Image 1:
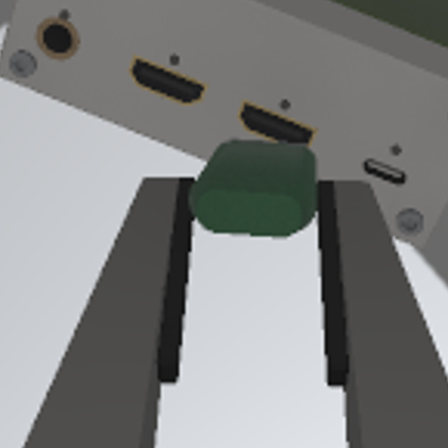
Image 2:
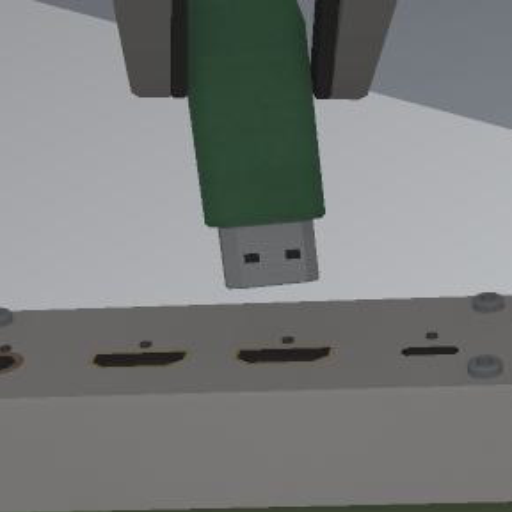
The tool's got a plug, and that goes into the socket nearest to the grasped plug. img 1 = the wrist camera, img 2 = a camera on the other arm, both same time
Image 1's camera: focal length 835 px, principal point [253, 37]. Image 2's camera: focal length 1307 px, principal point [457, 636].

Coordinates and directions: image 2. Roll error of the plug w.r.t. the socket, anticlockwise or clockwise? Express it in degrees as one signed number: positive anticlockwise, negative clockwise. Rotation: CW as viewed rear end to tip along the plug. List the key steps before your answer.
Across its tip, its midline runs from [227, 289] to [319, 279]
Matched to the socket, that would run from [228, 287] to [319, 281]
So it's rolled about 19° anticlockwise
=> +19
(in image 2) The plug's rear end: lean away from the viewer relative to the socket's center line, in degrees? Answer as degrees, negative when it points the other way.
+16
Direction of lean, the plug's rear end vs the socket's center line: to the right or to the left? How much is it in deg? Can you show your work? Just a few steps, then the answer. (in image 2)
Tip at [273, 284]
30 mm back along its center line: [247, 70]
If it were straight, that would be at [244, 75]
The difference has a component of 3.8 px to the right
At about 7.15 px/mm, that's 3.8 / 7.15 = 0.5 mm
Its rear end leans asin(0.5 / 30) = 1° that way, so its tip points to the left
=> 1° right
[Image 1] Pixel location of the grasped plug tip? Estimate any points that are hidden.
[268, 153]
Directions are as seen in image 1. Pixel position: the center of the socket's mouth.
[275, 127]
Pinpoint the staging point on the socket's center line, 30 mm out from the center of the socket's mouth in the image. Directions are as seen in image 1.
[253, 206]
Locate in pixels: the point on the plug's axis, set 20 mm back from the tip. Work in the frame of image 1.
[260, 177]
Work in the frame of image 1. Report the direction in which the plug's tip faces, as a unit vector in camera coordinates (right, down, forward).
[0.08, -0.06, 1.00]
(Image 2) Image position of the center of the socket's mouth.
[283, 355]
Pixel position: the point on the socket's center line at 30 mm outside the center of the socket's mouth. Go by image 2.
[256, 161]
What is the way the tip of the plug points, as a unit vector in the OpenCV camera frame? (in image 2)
[0.07, 0.93, 0.35]
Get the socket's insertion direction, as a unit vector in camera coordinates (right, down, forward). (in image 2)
[0.05, 0.80, 0.60]
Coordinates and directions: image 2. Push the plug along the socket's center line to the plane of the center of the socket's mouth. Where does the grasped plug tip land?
[283, 354]
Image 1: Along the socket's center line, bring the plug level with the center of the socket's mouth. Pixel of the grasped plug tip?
[275, 126]
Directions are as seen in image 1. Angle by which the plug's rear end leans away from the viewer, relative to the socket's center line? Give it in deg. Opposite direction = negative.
-16
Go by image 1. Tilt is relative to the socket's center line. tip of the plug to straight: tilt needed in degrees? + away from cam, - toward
-16°
